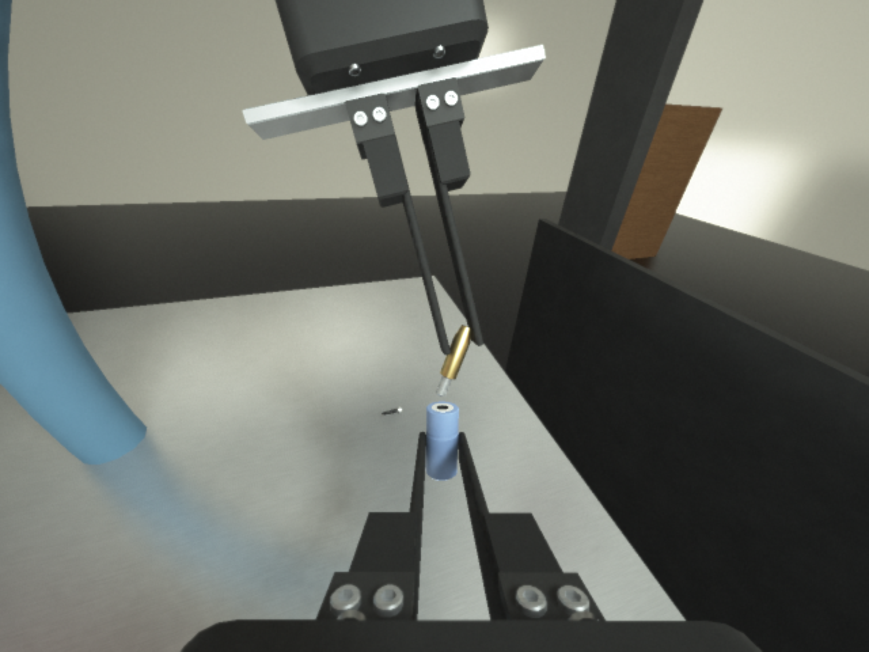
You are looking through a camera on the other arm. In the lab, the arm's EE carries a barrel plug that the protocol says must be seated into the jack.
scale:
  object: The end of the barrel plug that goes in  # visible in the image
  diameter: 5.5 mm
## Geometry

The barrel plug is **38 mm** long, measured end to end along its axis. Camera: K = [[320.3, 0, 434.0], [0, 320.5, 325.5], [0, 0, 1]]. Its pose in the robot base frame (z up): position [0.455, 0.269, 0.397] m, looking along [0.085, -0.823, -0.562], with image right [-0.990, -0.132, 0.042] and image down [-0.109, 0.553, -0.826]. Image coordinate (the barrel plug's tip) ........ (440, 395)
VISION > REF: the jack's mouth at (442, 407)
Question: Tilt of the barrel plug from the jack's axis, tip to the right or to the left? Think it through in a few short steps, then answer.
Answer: Tip at (440, 395)
30 mm back along its center line: (461, 341)
If it were straight, that would be at (441, 338)
The difference has a component of 20.5 px to the right
At about 1.98 px/mm, that's 20.5 / 1.98 = 10.4 mm
Its rear end leans asin(10.4 / 30) = 20° that way, so its tip points to the left
=> left

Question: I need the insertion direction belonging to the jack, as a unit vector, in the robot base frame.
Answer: [-0.09, 0.43, -0.90]

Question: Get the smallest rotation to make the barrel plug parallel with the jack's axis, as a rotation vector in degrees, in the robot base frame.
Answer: [-4, 18, 9]

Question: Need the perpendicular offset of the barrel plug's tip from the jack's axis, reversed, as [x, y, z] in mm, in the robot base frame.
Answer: [-1.3, 0.7, 0.5]

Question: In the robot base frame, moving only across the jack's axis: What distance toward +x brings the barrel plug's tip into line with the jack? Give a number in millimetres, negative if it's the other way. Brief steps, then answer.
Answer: Move to the right ≈ 1.2 mm, along [-0.99, -0.10, 0.05]
Move further from the camera ≈ -1.0 mm, along [0.07, -0.90, -0.43]
x: 1.2 × -0.99 + -1.0 × 0.07 = -1.3 mm
=> -1.3

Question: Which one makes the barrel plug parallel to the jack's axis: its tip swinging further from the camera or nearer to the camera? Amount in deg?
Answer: further, 3°

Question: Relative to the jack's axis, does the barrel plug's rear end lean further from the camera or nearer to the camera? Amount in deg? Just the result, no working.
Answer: further, 3°

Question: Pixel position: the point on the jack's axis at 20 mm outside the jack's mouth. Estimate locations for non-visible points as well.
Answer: (443, 370)

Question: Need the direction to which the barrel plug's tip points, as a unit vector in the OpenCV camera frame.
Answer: [-0.36, 0.93, 0.10]

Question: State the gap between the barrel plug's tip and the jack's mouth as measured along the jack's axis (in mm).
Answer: 6.3 mm

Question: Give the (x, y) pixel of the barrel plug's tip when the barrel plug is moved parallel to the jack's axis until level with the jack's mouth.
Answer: (440, 406)
